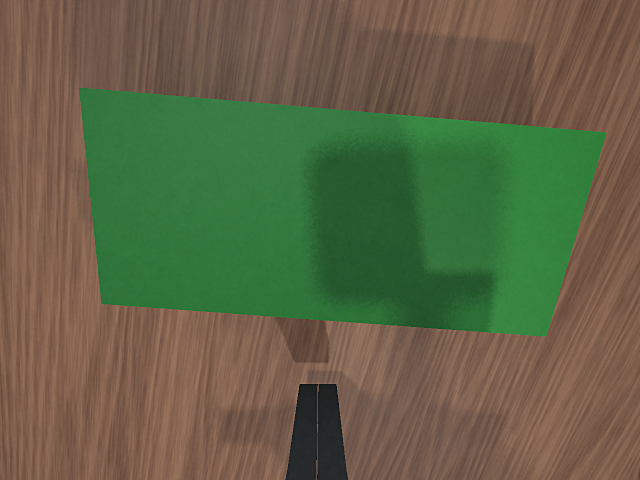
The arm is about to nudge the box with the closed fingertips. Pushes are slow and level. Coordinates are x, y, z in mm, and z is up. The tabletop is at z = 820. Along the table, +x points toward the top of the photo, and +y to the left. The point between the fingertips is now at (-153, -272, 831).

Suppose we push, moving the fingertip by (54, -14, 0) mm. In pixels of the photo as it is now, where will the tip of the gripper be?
(361, 245)

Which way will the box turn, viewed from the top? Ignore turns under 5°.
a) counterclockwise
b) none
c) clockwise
a
